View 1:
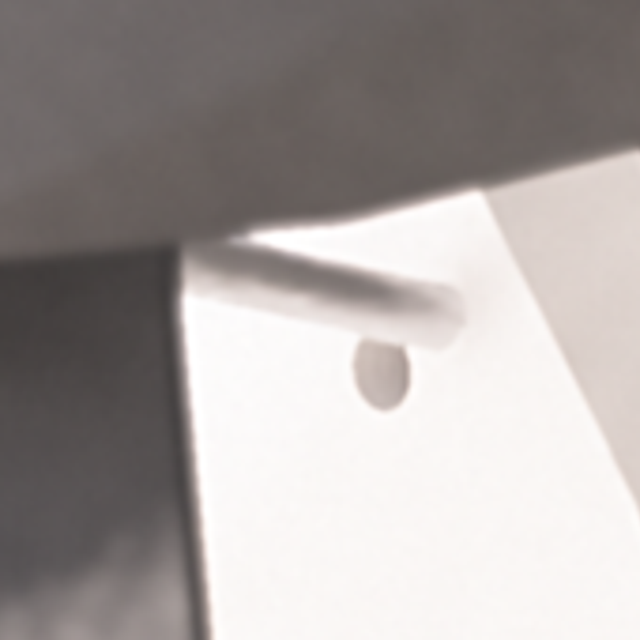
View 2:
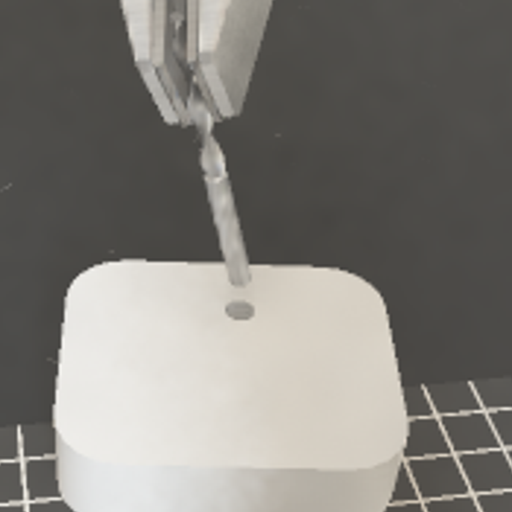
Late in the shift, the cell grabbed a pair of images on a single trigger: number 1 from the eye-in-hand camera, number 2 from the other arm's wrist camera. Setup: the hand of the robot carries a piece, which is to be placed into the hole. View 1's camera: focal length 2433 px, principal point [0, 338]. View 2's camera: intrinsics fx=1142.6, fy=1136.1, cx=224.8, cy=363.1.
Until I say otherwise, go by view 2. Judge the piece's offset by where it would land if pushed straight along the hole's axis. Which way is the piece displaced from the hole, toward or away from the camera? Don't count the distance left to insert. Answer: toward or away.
away
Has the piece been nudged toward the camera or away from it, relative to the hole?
Away from it
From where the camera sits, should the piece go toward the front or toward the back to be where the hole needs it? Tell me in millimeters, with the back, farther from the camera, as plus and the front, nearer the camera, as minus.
-7 mm
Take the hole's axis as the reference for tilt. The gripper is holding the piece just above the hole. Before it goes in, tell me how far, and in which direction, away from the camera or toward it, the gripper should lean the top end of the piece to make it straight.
2 degrees, toward the camera
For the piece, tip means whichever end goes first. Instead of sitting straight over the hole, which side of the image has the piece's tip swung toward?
Right
